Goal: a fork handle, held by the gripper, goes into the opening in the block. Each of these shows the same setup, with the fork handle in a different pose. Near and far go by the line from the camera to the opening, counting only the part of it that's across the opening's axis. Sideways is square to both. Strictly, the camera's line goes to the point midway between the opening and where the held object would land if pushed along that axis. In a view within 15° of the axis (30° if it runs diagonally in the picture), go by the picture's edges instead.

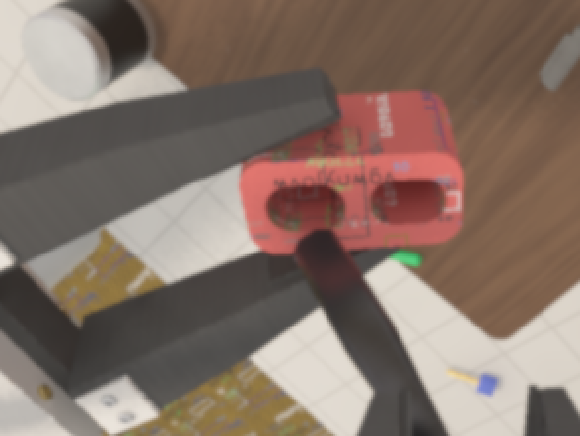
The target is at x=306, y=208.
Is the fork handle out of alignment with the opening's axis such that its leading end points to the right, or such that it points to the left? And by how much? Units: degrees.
Left, 17 degrees
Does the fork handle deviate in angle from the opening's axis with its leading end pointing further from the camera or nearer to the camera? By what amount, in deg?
Further, 3 degrees
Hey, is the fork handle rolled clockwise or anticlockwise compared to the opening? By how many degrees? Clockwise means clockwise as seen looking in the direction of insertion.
Anticlockwise, 22 degrees
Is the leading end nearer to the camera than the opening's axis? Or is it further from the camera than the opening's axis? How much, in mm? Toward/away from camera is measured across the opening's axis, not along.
Further, 8.2 mm

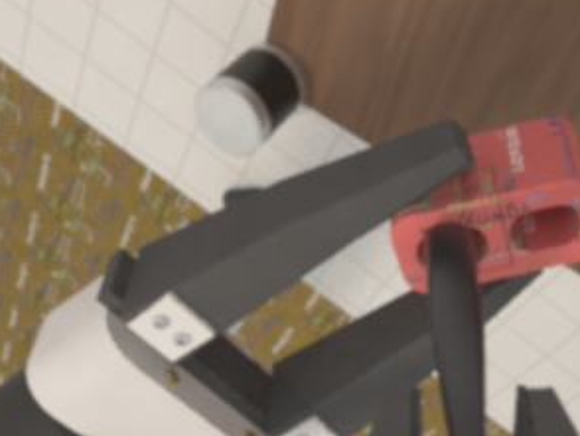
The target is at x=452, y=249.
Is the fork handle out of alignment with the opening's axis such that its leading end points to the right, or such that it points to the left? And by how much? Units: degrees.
Left, 1 degree
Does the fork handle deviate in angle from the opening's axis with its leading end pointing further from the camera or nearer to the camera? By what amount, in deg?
Further, 2 degrees
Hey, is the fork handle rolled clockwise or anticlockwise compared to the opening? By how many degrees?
Clockwise, 13 degrees
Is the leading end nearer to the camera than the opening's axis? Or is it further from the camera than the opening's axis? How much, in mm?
Nearer, 8.0 mm

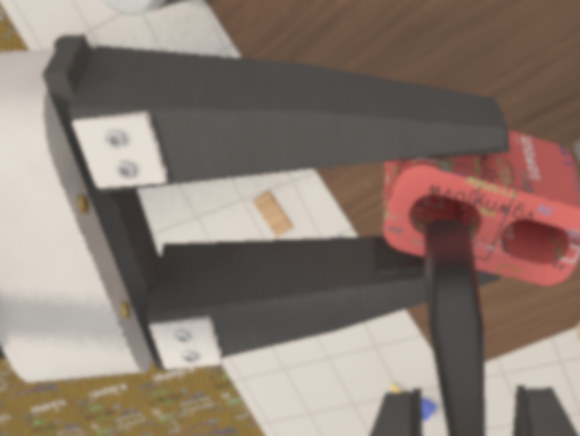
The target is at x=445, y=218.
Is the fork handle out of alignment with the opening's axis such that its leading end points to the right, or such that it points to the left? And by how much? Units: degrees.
Left, 1 degree
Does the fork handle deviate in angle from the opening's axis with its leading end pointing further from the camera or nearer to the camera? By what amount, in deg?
Further, 1 degree
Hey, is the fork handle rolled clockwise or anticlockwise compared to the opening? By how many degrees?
Anticlockwise, 12 degrees
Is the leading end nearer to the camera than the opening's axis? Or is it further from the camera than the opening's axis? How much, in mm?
0.0 mm

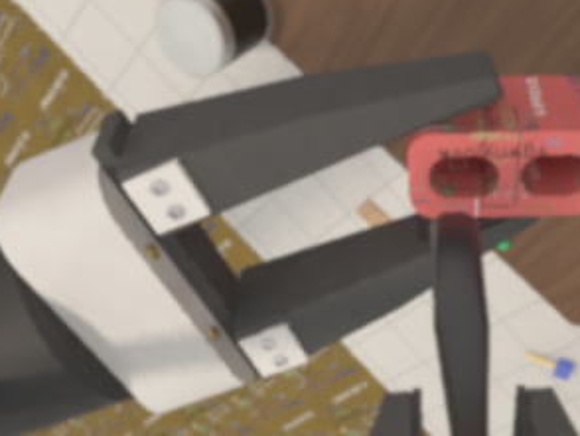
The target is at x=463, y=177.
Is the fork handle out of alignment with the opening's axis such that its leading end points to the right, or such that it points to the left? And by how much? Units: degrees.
0 degrees
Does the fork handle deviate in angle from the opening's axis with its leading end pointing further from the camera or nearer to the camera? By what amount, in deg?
0 degrees
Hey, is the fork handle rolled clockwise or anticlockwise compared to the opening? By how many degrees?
0 degrees

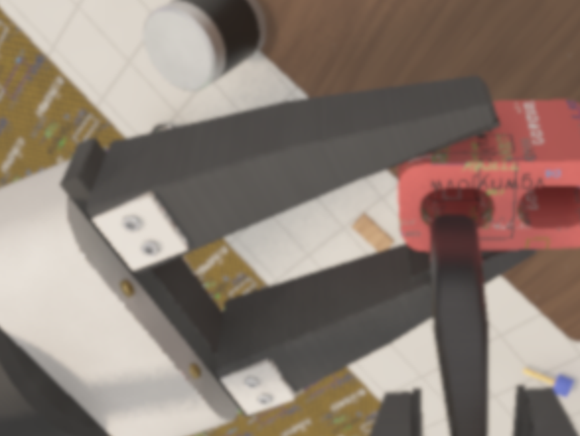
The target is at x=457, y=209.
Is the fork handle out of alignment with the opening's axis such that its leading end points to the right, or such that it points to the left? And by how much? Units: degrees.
0 degrees
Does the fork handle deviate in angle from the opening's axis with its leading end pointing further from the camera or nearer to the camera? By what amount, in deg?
0 degrees
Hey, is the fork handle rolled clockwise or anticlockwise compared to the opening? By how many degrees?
0 degrees
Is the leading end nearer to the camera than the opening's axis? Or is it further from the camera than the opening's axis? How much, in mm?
Further, 1.2 mm

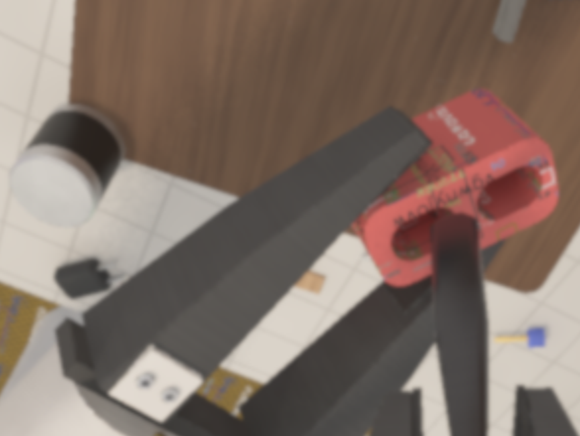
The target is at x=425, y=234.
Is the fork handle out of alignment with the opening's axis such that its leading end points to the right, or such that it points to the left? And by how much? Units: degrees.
Right, 18 degrees
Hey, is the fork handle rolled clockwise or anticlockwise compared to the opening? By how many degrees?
Clockwise, 3 degrees
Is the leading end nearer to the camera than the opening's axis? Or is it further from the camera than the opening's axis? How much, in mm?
Nearer, 2.2 mm

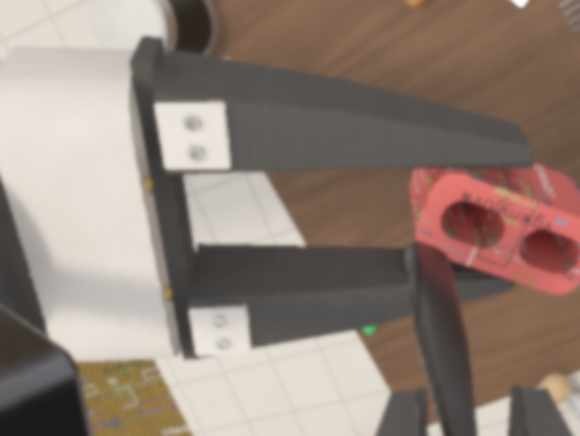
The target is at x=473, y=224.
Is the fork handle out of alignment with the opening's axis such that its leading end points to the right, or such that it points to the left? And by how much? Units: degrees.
Left, 1 degree
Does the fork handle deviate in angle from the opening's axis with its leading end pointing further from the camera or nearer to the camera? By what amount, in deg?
Nearer, 1 degree
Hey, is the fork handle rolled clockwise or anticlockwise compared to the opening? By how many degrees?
Clockwise, 2 degrees
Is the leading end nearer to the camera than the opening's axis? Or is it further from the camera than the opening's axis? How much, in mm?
Nearer, 6.9 mm

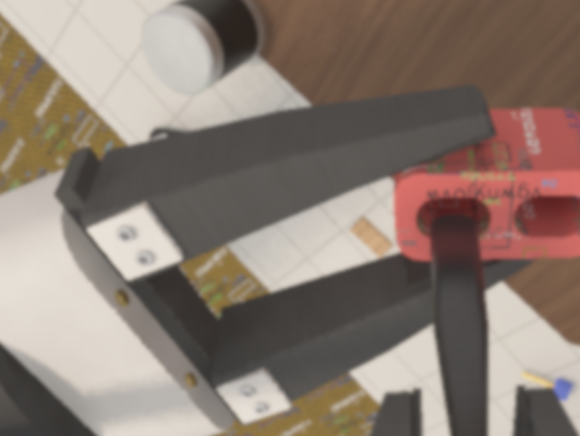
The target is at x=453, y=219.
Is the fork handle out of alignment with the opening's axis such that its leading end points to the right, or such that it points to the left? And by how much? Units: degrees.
0 degrees
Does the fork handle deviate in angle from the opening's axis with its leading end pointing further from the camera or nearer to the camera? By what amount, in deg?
0 degrees
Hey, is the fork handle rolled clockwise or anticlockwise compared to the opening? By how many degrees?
0 degrees
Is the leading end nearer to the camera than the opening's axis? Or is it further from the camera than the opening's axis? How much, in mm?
0.0 mm
